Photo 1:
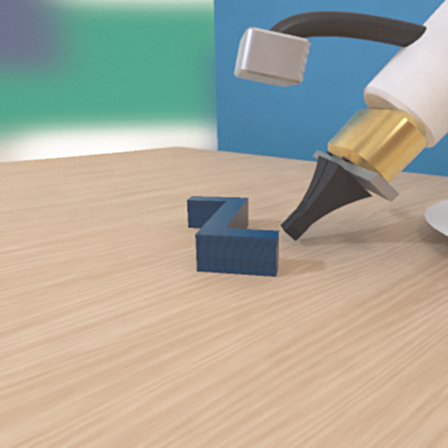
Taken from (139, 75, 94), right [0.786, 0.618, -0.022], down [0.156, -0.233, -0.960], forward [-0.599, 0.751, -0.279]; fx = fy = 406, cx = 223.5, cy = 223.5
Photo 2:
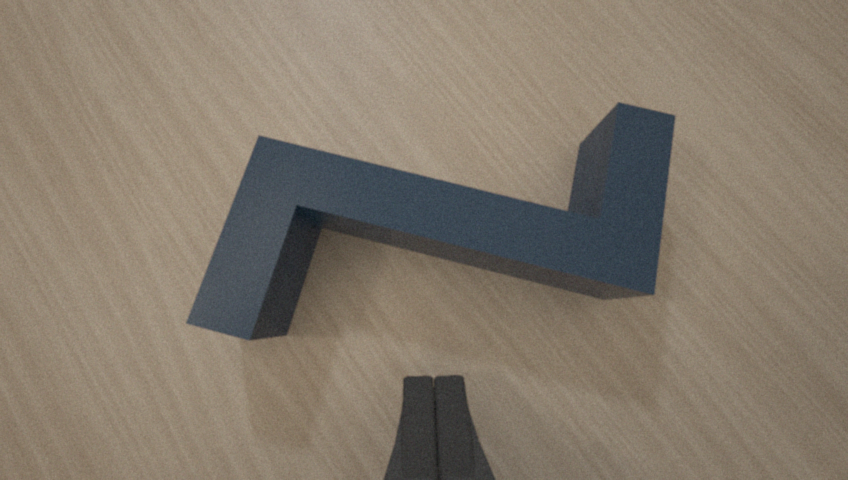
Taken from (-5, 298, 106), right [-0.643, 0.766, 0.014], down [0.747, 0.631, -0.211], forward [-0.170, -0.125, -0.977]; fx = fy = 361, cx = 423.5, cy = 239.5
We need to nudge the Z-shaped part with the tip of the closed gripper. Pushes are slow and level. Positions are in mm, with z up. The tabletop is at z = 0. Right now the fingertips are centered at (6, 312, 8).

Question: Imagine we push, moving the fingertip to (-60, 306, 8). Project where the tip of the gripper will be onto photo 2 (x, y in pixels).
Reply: (565, 187)

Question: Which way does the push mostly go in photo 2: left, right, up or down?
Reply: up

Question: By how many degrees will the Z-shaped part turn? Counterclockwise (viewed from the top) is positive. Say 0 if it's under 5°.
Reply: 26

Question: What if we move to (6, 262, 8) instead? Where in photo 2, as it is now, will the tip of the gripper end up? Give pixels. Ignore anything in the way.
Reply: (292, 264)
